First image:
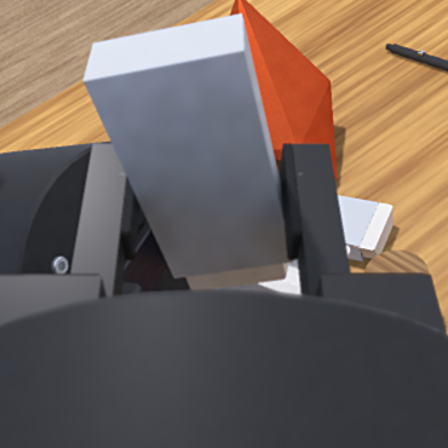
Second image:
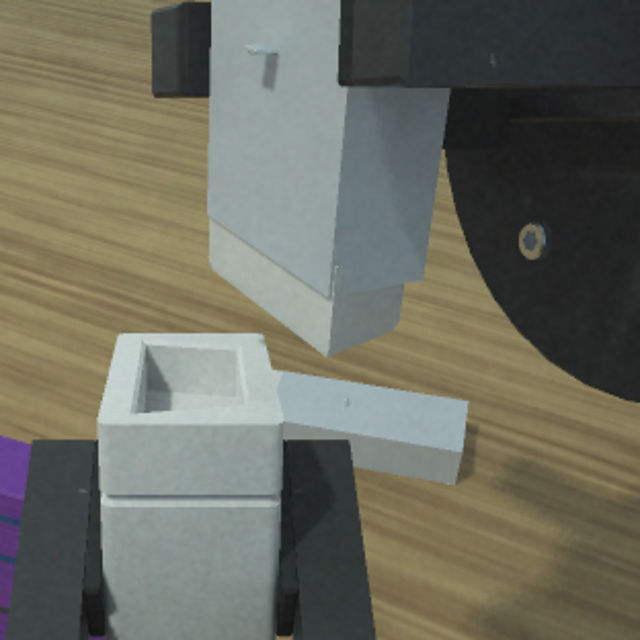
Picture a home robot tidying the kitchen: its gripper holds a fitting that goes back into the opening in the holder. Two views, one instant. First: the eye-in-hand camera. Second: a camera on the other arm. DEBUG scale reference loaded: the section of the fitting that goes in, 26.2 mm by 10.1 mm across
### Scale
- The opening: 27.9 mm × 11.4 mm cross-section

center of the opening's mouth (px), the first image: (269, 252)
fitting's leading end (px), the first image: (238, 268)
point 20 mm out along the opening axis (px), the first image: (270, 200)
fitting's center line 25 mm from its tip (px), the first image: (213, 192)
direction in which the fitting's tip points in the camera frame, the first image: [0.22, 0.70, 0.68]
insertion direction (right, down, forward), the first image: [0.05, 0.67, 0.74]
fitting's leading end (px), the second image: (303, 302)
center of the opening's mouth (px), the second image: (190, 372)
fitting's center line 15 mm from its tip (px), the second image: (313, 165)
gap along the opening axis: 8.7 mm
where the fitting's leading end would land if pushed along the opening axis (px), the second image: (300, 379)
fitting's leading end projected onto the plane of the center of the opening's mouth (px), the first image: (239, 288)
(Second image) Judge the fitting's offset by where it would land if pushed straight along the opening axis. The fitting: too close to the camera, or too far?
Too close
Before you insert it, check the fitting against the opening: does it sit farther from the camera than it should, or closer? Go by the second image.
Closer
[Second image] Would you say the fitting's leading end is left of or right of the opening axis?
right
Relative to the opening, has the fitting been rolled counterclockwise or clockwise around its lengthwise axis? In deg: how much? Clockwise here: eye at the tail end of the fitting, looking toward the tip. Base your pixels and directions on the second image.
26° counterclockwise
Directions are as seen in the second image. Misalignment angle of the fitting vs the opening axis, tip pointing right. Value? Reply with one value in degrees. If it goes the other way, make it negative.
-1
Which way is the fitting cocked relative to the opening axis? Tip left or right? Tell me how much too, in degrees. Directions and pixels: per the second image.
1° left
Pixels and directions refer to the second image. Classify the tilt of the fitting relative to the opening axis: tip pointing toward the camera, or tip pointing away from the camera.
away
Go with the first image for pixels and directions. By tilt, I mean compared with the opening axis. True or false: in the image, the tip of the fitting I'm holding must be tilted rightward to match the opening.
False
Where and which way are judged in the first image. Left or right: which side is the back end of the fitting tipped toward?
Left
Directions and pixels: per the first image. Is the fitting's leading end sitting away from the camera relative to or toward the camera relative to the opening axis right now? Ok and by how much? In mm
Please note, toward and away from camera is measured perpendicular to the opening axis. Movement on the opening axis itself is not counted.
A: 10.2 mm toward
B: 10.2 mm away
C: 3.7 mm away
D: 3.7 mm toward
A
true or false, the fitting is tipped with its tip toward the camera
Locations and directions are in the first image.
true
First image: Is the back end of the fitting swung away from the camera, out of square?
Yes
